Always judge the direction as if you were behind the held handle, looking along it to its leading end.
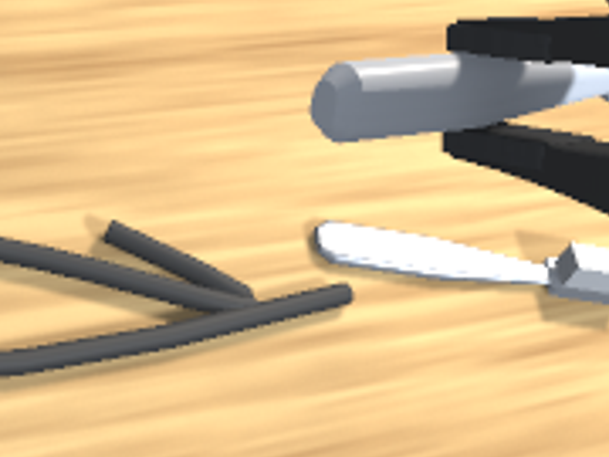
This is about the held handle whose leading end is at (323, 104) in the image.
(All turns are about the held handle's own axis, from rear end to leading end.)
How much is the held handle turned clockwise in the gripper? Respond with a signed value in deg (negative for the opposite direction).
-14

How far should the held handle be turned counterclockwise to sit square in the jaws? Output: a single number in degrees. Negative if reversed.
-14
